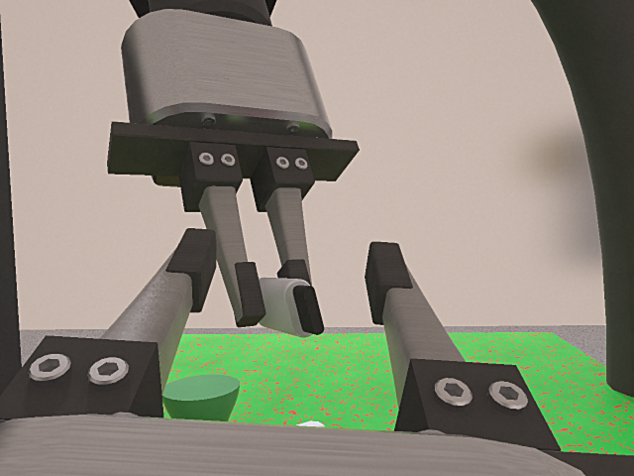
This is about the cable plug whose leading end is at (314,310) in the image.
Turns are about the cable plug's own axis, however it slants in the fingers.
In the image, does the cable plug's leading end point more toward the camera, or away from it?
toward
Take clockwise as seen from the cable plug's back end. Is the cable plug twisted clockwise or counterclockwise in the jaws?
clockwise
